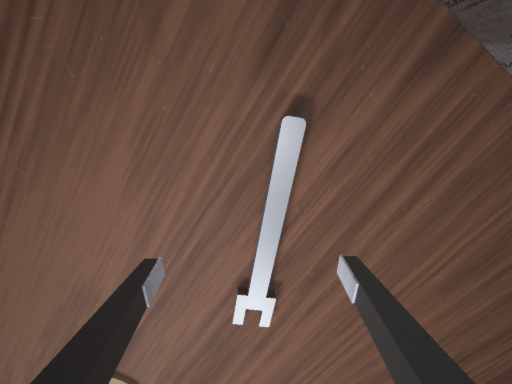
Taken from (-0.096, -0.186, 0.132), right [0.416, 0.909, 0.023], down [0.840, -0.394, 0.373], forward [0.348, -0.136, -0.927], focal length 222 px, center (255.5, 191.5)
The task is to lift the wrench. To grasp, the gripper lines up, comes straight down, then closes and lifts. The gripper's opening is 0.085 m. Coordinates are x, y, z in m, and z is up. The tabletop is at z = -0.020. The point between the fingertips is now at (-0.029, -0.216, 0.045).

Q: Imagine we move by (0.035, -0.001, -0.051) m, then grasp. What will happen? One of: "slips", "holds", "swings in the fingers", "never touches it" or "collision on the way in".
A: never touches it
